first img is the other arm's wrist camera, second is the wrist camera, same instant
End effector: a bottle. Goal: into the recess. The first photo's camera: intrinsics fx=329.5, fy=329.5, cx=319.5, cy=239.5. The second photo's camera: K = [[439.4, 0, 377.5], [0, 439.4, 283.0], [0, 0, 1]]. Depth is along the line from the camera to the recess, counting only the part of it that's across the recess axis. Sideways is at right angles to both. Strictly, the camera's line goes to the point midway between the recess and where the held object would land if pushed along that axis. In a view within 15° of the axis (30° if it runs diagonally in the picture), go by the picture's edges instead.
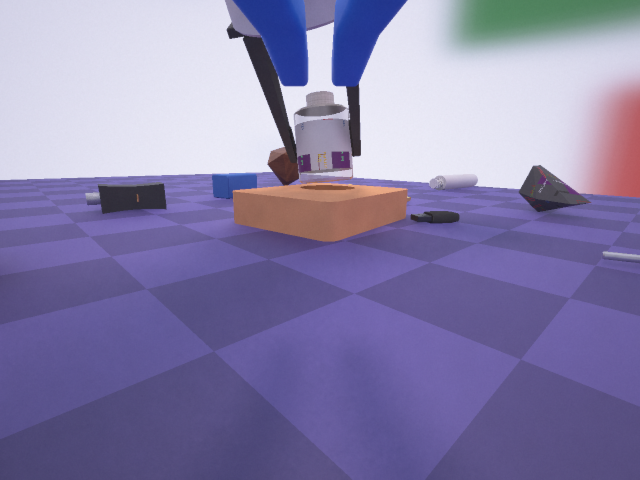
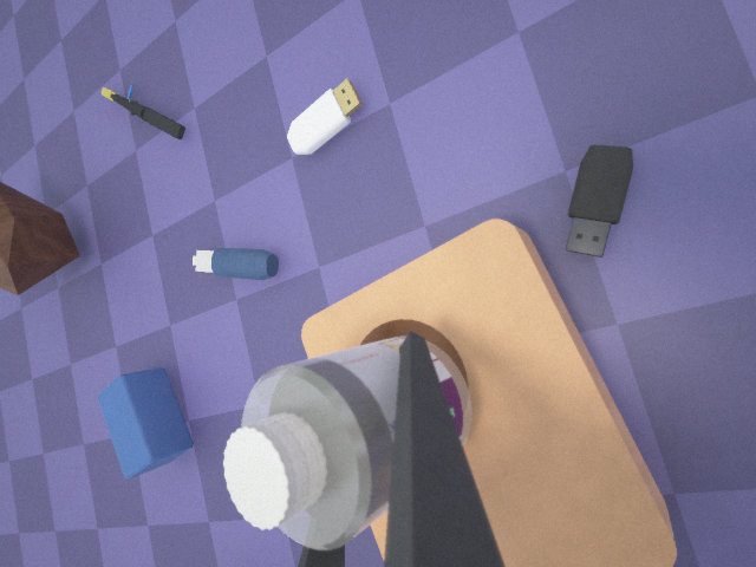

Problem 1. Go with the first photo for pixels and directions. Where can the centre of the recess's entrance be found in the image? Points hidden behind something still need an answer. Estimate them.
(327, 187)

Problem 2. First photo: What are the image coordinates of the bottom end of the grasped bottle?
(326, 181)

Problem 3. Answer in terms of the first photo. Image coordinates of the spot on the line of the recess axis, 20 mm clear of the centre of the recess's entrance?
(327, 164)

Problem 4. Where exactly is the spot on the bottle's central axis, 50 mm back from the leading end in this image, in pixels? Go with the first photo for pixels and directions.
(321, 120)

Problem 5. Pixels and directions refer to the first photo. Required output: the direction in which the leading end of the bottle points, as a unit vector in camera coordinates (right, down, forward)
[0.08, 0.99, 0.15]

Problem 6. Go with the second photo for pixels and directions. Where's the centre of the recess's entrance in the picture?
(406, 383)

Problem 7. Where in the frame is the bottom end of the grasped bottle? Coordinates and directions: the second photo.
(413, 399)

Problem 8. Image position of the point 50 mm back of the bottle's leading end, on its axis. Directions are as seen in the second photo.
(315, 447)

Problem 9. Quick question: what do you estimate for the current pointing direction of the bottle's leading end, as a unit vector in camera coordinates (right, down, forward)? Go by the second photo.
[0.59, -0.04, 0.81]

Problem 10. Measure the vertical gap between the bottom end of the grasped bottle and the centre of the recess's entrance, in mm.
5.8 mm

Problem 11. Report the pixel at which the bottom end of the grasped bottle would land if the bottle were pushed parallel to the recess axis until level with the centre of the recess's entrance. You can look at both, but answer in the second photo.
(420, 395)

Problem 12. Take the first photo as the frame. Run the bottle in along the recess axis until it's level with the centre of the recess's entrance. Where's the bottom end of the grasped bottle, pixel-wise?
(326, 188)

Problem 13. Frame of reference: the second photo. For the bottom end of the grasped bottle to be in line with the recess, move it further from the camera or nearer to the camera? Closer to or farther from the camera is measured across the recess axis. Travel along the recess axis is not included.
Further

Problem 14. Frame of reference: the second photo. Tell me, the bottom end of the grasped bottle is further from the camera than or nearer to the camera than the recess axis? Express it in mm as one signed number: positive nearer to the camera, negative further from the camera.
2.8

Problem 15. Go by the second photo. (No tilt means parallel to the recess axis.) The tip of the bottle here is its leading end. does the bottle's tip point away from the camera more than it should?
no

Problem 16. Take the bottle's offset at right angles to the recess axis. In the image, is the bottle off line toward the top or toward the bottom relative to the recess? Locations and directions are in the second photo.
Toward the bottom

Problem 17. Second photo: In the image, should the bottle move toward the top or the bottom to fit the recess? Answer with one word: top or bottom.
top
